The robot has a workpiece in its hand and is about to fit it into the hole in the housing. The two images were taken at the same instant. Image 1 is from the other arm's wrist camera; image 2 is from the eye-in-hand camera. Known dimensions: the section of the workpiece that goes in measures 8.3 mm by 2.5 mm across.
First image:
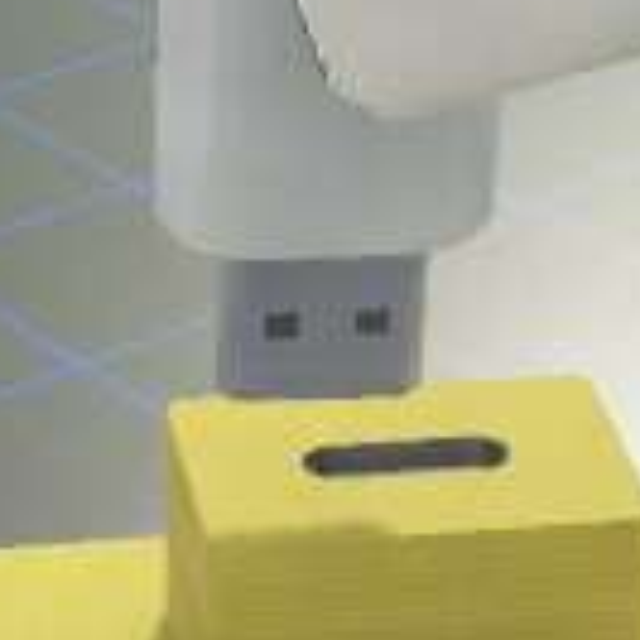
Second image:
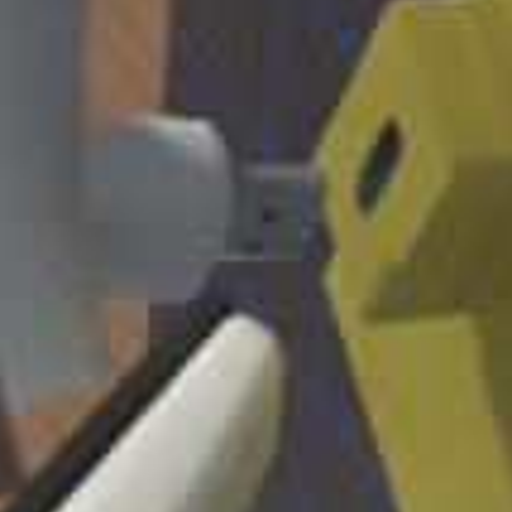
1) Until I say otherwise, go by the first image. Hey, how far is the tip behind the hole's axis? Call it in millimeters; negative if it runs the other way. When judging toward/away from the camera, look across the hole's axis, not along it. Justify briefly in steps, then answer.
The first image: tip at (319, 390), hole at (406, 457)
The second image: tip at (309, 214), hole at (378, 168)
Let g be the gap along the axis, d the offset away from the first image's camera, and s the offset to the right in the first image
s ≈ -3.6 mm
In the first image it looks 2.5 mm out along the axis: 0.87 g + 0.49 d + 0.01 s = 2.5
In the second image it looks 2.4 mm across the axis (down is positive): -0.94 d - 0.33 s = 2.4
Solving: g = 3.6 mm, d = -1.3 mm
So: -1.3

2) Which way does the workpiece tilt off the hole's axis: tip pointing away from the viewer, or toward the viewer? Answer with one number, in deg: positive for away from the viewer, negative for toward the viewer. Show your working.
If it were straight, the workpiece would be seen about 62° from end-on
It's seen about 68° from end-on
Its tail end leans 68 - 62 = 6° away from the viewer, so its tip points toward the viewer
So: -6

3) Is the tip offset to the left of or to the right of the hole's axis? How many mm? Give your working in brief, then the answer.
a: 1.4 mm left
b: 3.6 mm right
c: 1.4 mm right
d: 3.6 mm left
Tip at (319, 390), hole at (406, 457)
Gap along the axis ≈ 3.6 mm
Pushed straight in, it lands at (316, 469)
Its miss has a component of 89.1 px to the left
Scale that way ≈ 24.66 px/mm
Offset = 89.1 / 24.66 = 3.6 mm
So: d
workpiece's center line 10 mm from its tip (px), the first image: (326, 151)
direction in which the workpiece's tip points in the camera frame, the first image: [-0.01, 0.89, 0.45]
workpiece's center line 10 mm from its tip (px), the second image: (153, 212)
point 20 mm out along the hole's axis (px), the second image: (64, 195)
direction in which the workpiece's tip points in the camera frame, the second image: [0.92, -0.06, 0.39]
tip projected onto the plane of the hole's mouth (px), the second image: (362, 209)

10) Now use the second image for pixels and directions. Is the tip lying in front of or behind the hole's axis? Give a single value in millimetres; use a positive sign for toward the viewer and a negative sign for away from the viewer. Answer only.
-3.0
